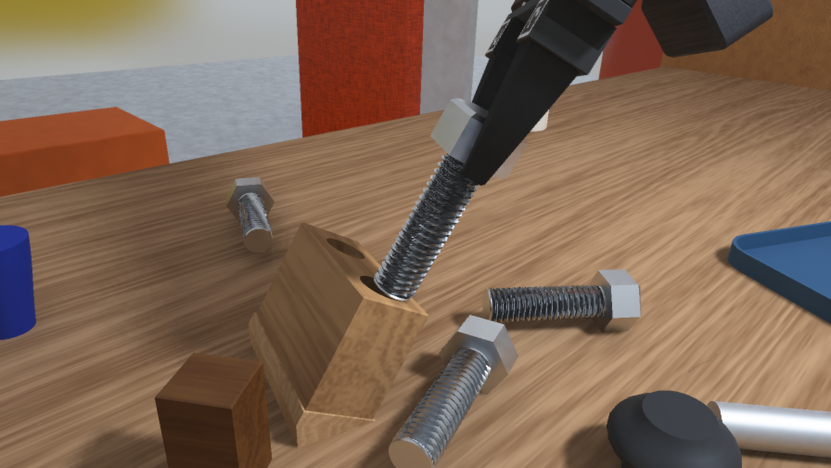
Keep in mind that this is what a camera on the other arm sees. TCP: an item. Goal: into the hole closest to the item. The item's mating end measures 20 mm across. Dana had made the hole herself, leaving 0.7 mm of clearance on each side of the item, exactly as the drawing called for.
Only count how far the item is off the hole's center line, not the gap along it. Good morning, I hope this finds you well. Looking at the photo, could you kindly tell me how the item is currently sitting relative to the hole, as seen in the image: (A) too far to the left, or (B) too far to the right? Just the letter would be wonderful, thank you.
B
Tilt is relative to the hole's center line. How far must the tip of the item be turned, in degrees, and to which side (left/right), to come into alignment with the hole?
2 degrees, right
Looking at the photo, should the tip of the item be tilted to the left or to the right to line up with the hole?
To the right.
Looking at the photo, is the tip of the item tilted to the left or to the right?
To the left.
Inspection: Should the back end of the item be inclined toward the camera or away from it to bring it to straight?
The back end should be inclined 10° away from the camera.
